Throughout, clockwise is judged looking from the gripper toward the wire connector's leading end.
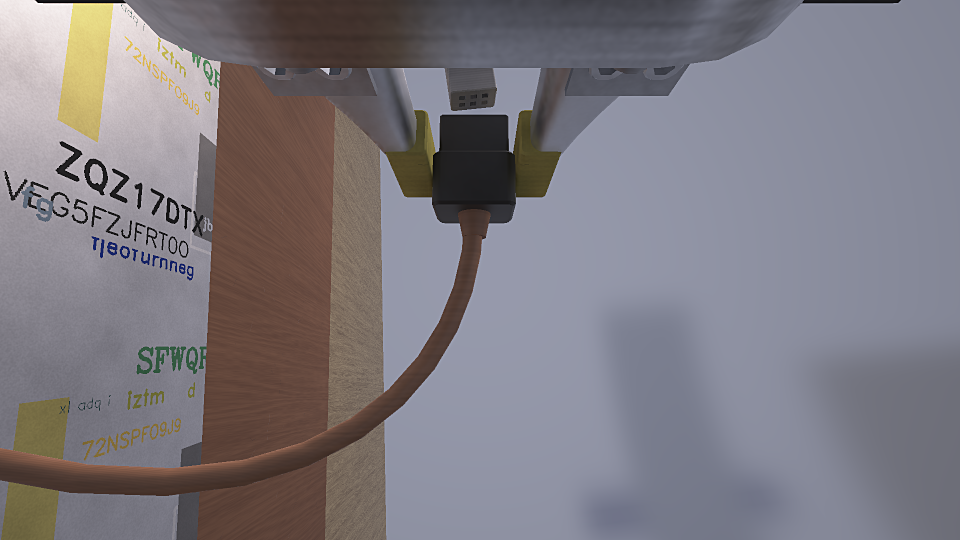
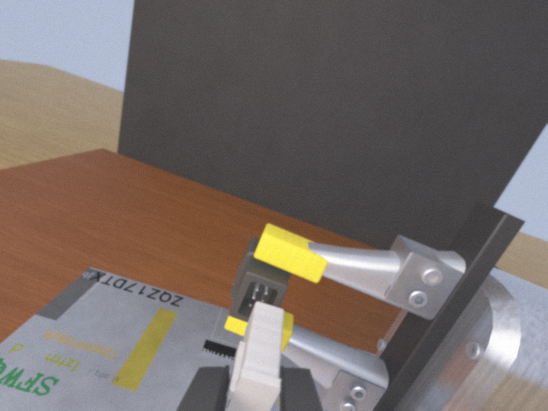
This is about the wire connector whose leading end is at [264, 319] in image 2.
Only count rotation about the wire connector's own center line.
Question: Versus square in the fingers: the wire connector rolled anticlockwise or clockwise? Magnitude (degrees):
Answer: Clockwise, 17.5°
